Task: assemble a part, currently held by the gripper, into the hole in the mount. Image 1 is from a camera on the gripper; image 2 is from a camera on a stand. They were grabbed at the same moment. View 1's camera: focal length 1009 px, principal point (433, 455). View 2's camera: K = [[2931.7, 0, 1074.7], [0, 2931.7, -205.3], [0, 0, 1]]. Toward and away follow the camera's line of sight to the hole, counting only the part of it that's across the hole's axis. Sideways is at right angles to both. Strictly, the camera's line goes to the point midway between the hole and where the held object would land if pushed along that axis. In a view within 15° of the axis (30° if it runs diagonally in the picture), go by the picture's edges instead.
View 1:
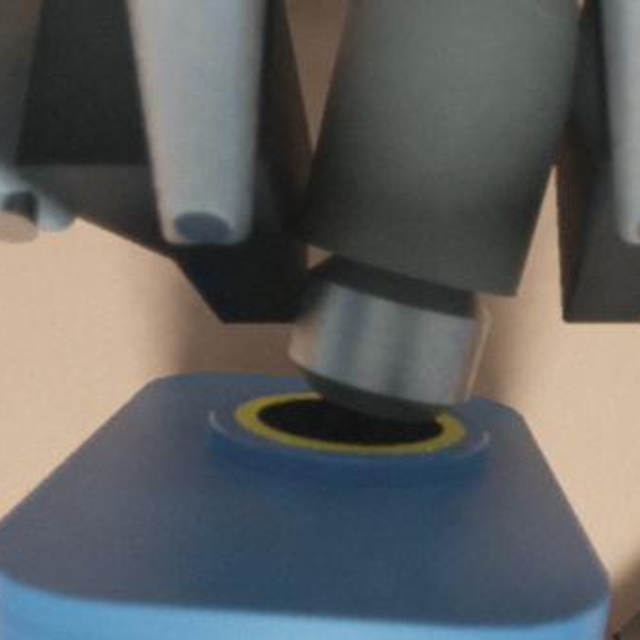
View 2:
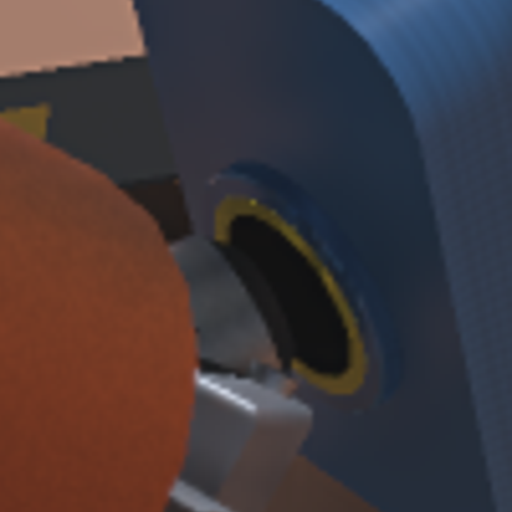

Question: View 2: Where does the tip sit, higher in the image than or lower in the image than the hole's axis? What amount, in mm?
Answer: Higher, 0.9 mm
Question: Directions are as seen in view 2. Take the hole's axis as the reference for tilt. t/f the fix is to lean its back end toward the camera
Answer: true
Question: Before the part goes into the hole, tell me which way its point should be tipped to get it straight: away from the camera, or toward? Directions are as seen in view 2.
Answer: Away
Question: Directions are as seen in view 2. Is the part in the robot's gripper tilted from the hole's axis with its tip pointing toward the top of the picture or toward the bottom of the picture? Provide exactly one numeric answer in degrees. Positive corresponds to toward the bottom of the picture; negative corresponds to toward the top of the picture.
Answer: 6
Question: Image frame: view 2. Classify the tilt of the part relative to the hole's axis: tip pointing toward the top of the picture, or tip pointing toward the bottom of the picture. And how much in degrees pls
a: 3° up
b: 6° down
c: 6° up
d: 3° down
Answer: b
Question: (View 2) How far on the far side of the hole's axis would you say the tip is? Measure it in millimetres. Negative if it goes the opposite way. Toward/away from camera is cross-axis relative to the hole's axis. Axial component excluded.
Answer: 1.9
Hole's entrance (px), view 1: (351, 420)
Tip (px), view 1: (372, 400)
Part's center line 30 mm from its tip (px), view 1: (449, 99)
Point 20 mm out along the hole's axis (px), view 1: (366, 219)
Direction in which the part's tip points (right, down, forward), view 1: [-0.26, 0.94, 0.24]
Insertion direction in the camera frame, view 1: [-0.10, 0.96, 0.27]
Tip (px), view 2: (260, 304)
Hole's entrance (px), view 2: (288, 296)
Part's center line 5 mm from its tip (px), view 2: (215, 329)
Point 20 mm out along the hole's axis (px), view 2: (119, 411)
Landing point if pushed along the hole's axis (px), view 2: (277, 293)
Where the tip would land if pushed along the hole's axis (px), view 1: (371, 420)
